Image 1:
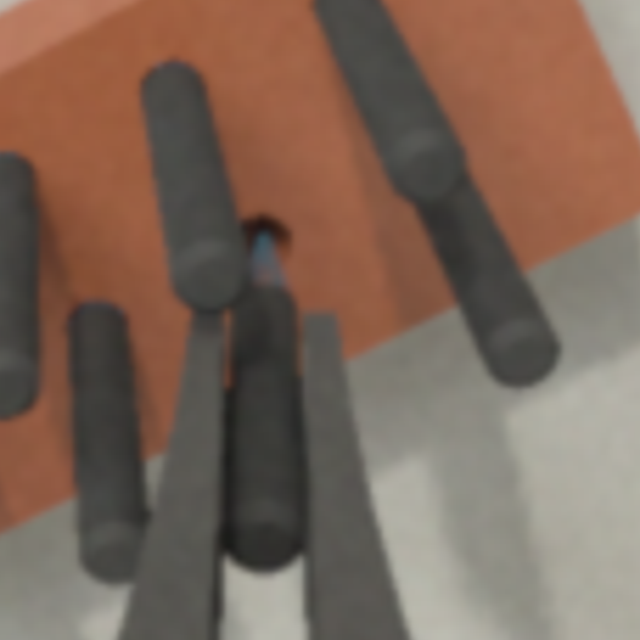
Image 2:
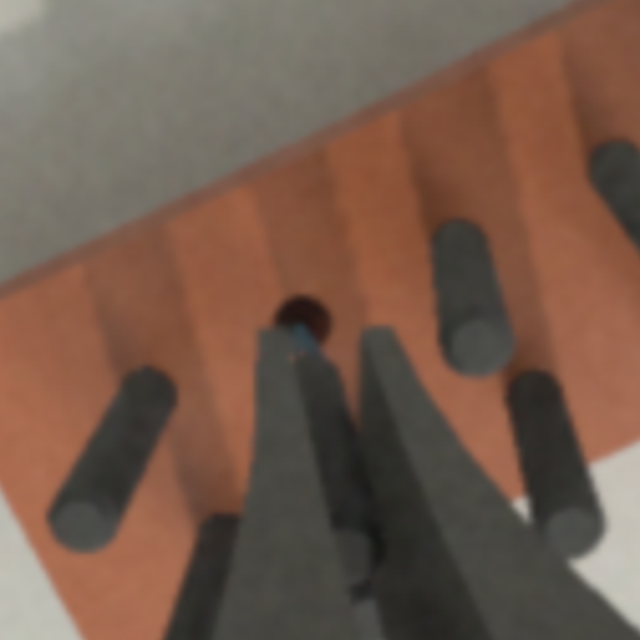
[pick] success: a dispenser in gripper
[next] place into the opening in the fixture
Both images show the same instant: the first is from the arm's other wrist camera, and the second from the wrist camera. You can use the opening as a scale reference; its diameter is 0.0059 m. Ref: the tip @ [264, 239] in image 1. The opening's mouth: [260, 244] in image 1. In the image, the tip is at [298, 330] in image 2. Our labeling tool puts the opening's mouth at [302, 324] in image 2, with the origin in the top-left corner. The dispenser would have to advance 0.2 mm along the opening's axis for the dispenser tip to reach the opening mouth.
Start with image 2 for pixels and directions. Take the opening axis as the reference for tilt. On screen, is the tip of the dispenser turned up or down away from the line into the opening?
up
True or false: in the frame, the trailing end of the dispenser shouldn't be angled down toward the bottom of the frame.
True
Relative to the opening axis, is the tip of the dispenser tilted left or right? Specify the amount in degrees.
7° left
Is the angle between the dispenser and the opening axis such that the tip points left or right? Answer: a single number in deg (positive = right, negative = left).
-7
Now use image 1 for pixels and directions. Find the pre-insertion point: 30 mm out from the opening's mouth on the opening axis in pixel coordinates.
[304, 410]
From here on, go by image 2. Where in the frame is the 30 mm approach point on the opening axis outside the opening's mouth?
[282, 411]
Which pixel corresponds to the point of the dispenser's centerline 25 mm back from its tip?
[316, 416]
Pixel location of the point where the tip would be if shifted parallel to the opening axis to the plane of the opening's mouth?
[298, 329]
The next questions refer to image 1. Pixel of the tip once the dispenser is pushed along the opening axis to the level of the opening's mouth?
[264, 238]
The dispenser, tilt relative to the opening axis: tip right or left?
right
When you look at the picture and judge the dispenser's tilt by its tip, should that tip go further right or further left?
The tip should go further left.
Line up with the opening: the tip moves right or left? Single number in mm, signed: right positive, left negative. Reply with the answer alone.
-0.5
